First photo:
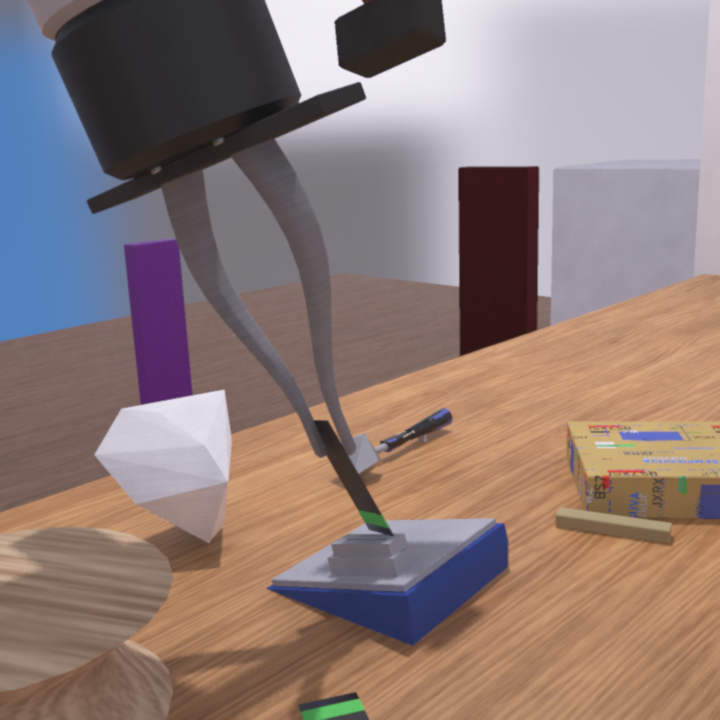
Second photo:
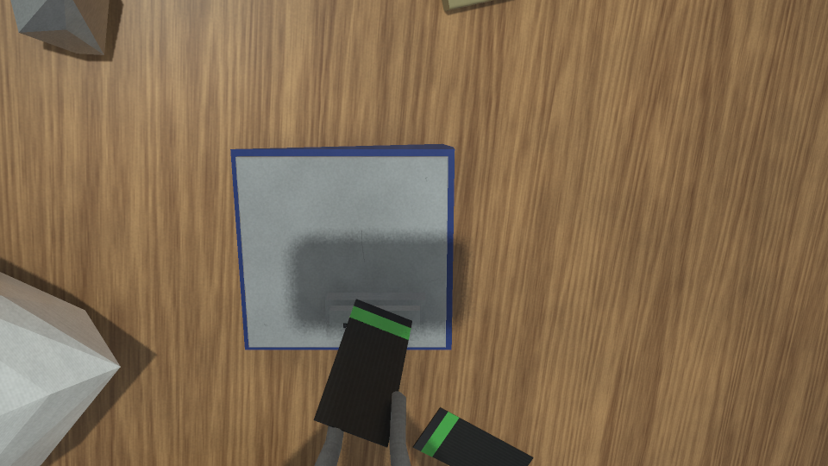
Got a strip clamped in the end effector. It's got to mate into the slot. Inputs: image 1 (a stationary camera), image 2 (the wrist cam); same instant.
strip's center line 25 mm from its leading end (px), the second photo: [370, 360]
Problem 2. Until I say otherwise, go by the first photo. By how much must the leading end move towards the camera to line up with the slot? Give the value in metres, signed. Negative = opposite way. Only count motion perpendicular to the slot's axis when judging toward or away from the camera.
0.0020
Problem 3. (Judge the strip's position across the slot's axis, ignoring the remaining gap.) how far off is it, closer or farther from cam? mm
farther, 2.0 mm
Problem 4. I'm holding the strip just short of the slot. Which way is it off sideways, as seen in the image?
Right.
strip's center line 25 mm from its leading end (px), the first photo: [351, 480]
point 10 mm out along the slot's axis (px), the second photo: [372, 338]
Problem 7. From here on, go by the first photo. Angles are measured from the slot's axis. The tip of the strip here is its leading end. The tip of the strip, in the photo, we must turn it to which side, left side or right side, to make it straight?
left
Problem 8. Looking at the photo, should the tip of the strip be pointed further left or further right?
It should be pointed further left.
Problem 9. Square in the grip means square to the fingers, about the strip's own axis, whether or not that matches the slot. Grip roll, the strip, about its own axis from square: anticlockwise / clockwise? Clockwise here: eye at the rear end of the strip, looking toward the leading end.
clockwise
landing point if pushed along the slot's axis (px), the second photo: [384, 310]
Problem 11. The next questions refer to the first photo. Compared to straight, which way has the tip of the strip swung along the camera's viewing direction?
Away from the camera
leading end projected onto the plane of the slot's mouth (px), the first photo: [381, 533]
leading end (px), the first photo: [381, 532]
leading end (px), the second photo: [384, 310]
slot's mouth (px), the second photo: [374, 325]
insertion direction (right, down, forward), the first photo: [0.25, 0.97, 0.09]
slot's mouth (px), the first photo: [367, 538]
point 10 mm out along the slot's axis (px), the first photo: [360, 514]
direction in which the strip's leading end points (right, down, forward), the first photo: [0.47, 0.86, 0.20]
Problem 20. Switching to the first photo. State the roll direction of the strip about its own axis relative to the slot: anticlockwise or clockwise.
clockwise
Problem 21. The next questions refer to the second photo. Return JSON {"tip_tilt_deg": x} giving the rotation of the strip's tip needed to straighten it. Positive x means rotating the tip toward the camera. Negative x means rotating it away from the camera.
{"tip_tilt_deg": -15.5}
